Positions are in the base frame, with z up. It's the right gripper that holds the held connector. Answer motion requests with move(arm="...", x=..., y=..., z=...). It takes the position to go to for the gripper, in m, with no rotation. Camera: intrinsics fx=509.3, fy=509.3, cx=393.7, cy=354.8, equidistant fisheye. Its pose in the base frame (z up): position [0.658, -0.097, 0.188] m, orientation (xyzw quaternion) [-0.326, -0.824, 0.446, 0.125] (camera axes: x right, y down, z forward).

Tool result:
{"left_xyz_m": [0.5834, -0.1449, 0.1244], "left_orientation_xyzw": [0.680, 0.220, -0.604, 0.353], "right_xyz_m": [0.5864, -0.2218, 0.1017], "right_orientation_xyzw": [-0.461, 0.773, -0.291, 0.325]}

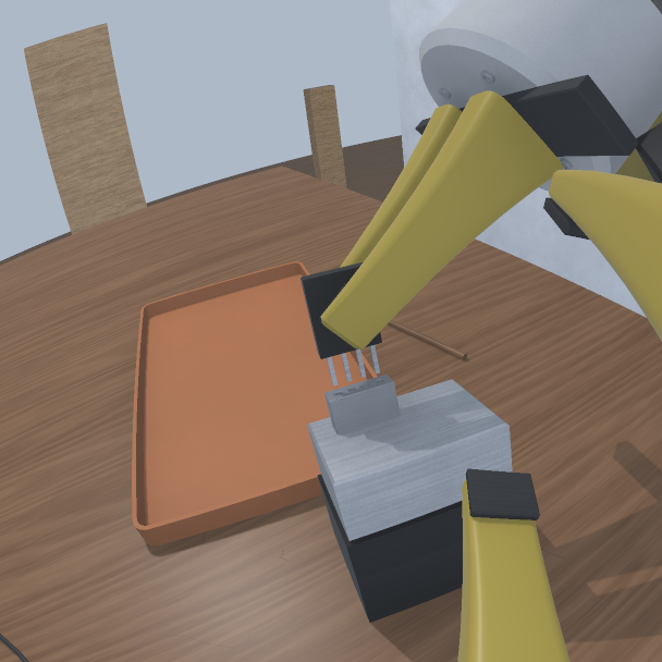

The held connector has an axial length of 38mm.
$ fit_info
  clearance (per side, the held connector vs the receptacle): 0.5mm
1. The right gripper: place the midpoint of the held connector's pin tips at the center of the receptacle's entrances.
move(arm="right", x=0.5865, y=-0.2210, z=0.0984)
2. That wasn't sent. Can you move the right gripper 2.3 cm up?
move(arm="right", x=0.5864, y=-0.2218, z=0.1247)
